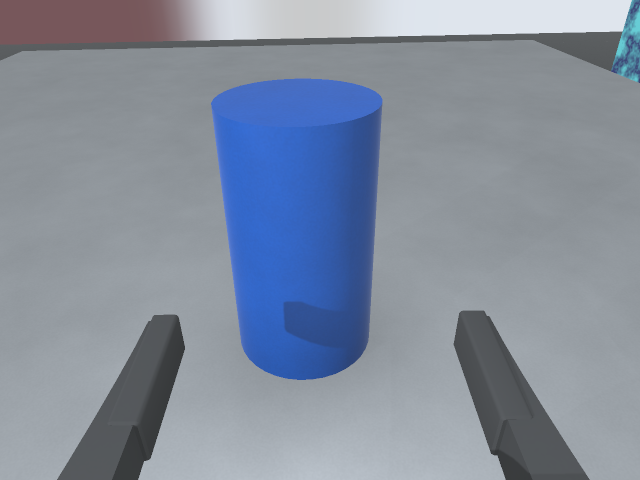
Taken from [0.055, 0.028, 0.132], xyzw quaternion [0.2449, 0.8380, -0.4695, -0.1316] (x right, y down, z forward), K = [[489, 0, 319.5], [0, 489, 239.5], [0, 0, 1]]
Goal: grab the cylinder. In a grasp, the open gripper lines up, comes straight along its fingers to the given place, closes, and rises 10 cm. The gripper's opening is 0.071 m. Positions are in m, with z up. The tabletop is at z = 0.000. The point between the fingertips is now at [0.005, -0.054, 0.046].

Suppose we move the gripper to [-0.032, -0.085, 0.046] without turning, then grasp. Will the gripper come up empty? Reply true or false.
true
